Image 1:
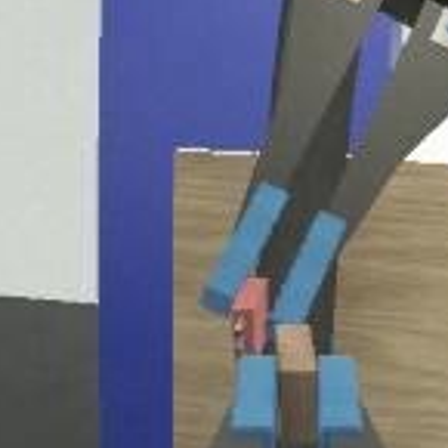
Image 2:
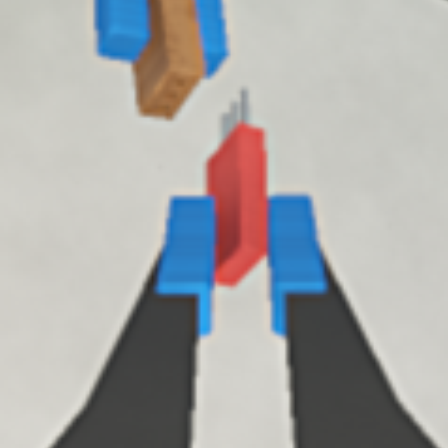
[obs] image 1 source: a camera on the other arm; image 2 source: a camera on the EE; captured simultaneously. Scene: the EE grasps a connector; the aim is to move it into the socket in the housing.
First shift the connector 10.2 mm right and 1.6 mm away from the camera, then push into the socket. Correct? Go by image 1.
Not yet. Tilt the connector's back end 8° left, pivoting on its tip. Then make that move, and slide it straight in.
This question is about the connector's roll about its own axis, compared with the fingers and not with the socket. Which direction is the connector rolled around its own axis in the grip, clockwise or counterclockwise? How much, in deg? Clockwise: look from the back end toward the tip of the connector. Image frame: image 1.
27° clockwise
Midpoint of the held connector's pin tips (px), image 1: (238, 351)
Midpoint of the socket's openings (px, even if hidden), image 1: (292, 356)
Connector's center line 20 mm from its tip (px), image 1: (251, 318)
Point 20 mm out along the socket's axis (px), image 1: (288, 323)
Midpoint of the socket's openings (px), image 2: (171, 96)
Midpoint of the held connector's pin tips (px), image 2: (234, 102)
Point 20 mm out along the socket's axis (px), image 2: (186, 208)
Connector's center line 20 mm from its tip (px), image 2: (236, 210)
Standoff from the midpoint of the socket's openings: 0.2 mm
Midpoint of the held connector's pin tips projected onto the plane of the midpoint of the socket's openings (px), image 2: (234, 101)
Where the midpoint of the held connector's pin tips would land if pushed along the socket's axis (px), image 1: (238, 351)
